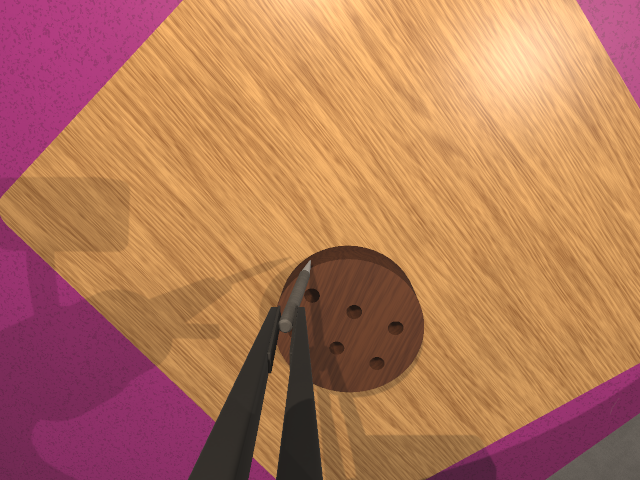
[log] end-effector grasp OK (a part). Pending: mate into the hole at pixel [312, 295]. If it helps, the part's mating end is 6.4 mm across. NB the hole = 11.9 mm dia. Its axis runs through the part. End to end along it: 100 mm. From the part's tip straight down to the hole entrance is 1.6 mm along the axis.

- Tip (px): (310, 261)
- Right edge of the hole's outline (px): (319, 297)
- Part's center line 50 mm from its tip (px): (300, 287)
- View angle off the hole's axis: 26°
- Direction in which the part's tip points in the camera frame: [0.10, -0.26, 0.96]
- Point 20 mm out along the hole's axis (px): (309, 308)
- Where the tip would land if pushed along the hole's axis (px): (310, 260)
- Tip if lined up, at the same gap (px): (311, 296)

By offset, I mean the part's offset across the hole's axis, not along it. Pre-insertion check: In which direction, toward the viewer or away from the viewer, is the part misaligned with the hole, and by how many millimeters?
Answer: Toward the viewer, 28 mm

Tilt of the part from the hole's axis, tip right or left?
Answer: Right

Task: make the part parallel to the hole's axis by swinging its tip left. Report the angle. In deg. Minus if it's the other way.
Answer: 3

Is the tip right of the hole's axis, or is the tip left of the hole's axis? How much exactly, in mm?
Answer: Left, 6 mm

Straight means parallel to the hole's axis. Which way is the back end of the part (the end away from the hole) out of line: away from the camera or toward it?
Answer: Toward it

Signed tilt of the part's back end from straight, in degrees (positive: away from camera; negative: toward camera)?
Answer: -2°
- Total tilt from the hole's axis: 3°
